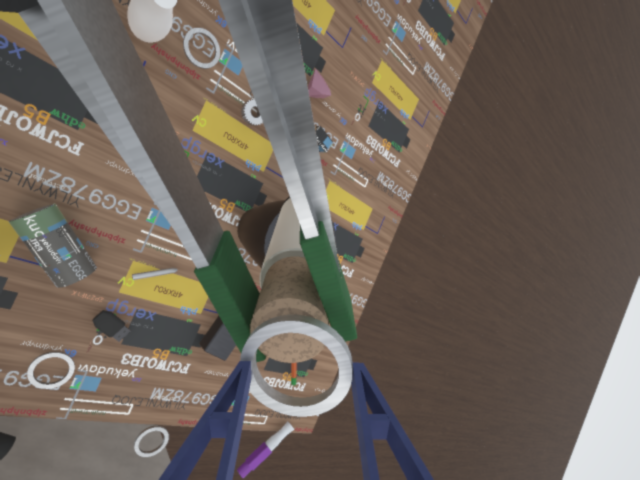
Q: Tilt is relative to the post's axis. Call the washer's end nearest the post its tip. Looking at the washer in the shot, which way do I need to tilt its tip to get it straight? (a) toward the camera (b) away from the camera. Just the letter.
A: a

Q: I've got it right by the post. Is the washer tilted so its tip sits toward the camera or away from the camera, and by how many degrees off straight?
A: Tip away from the camera, 5°

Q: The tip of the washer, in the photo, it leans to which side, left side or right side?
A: right

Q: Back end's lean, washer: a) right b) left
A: b

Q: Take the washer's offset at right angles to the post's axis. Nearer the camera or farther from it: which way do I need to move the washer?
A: Nearer the camera.

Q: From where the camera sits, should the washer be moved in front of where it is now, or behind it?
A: in front

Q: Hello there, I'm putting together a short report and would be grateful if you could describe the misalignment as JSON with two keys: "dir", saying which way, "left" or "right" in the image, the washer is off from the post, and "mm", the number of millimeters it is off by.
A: {"dir": "right", "mm": 3}

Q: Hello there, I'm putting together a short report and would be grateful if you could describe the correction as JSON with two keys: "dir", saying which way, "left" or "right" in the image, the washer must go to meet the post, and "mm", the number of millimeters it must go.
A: {"dir": "left", "mm": 3}

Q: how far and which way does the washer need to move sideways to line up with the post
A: 3 mm left
